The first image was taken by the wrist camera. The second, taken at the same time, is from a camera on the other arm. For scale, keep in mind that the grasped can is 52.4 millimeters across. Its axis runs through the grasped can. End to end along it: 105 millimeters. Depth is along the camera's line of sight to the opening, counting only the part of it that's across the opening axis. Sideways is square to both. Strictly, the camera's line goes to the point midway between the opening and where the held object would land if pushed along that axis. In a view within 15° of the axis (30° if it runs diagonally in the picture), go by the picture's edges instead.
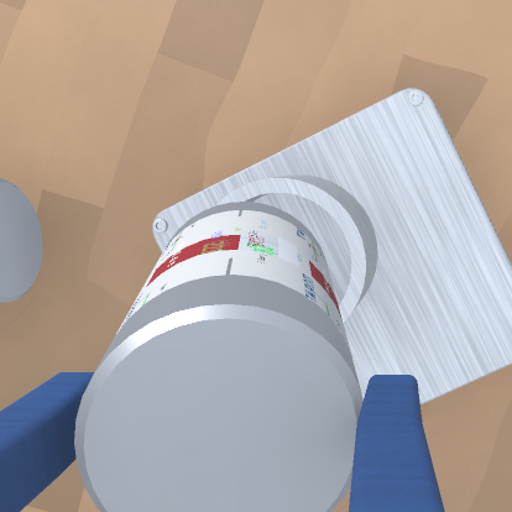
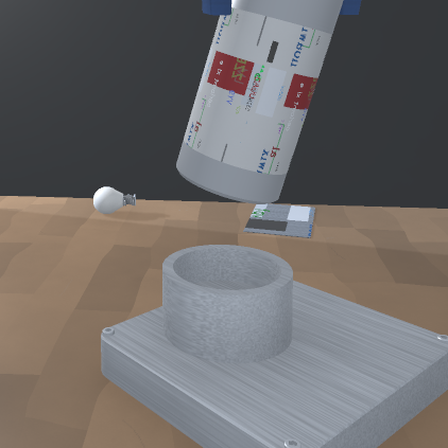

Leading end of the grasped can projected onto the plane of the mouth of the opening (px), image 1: (280, 261)
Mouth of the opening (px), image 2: (226, 267)
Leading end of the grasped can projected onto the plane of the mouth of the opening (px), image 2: (225, 266)
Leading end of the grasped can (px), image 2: (225, 183)
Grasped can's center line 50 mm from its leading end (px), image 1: (238, 337)
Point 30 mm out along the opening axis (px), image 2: (226, 209)
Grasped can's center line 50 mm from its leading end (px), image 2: (255, 88)
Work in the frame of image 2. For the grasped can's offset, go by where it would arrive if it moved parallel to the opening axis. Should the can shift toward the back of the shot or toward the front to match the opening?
Toward the front
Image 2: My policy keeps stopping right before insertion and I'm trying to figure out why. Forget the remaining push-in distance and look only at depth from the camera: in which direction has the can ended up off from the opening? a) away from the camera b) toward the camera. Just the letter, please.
a
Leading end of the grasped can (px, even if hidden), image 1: (245, 281)
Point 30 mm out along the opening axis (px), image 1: (257, 277)
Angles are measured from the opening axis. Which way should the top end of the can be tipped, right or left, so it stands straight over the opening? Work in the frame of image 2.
It should be tipped left.
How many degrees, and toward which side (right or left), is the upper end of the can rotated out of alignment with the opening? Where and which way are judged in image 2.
17° to the right
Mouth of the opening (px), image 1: (280, 264)
